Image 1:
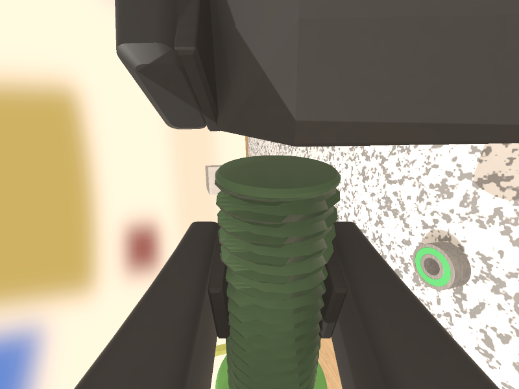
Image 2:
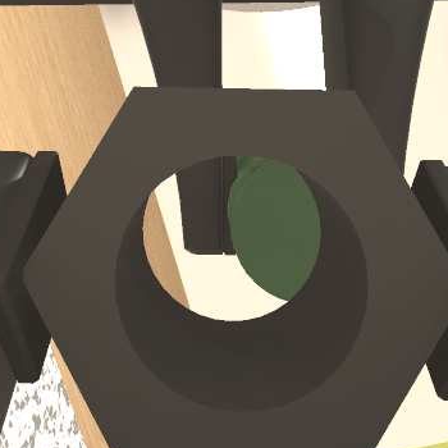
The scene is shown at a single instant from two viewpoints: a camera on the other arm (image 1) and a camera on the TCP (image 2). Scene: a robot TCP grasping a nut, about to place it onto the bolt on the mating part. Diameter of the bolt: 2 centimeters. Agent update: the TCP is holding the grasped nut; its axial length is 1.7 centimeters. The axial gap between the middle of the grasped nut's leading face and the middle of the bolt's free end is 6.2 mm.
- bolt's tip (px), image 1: [277, 168]
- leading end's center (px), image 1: [346, 128]
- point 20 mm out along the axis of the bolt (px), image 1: [281, 14]
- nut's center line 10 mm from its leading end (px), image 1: [354, 48]
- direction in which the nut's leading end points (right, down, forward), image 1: [0.02, 0.94, 0.34]
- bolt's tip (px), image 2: [305, 229]
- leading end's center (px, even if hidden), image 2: [231, 230]
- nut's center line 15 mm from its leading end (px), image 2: [238, 274]
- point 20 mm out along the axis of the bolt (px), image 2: [345, 276]
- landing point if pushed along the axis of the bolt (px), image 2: [230, 220]
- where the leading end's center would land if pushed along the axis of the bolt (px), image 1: [341, 170]
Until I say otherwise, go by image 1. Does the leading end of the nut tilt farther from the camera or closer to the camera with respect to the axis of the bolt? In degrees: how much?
closer, 1.8°
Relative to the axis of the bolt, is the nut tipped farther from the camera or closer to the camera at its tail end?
farther
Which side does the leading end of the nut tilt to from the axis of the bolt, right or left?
right
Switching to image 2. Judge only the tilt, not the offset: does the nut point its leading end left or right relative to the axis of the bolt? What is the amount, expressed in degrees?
left, 1.1°
